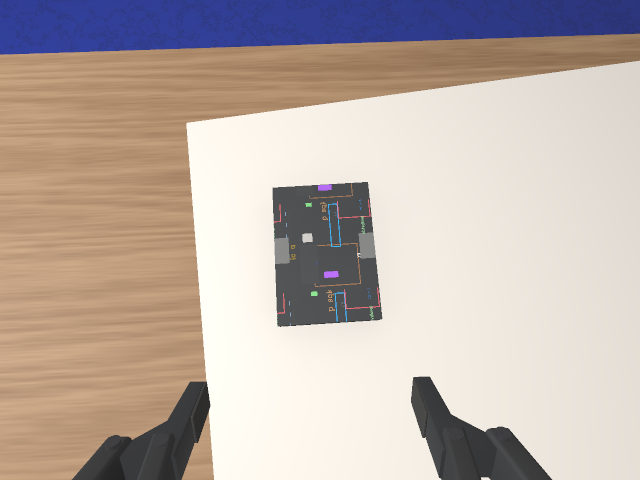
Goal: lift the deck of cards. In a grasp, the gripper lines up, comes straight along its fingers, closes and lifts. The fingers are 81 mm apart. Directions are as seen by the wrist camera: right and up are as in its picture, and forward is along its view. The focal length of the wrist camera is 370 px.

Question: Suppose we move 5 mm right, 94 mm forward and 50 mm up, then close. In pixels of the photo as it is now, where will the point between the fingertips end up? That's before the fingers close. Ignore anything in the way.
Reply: (321, 255)

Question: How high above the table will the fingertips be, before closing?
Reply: 12 mm

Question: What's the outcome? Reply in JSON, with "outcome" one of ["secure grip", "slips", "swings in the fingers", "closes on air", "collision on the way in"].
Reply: {"outcome": "secure grip"}

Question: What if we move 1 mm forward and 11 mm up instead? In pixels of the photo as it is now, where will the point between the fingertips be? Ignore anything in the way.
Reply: (310, 363)

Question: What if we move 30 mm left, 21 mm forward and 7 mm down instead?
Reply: (245, 387)
